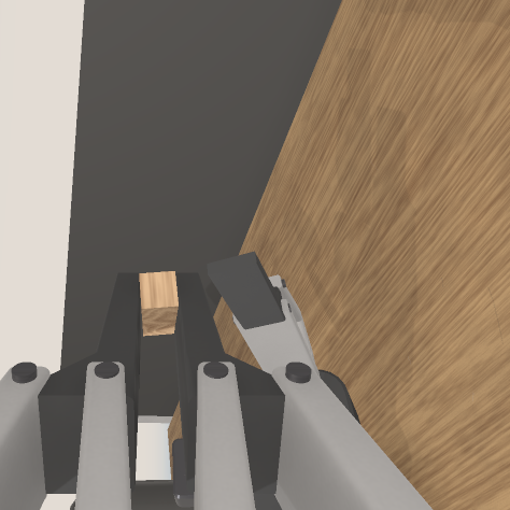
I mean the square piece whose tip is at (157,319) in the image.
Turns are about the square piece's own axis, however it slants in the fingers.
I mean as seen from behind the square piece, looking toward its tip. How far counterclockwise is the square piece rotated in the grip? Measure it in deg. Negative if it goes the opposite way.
4
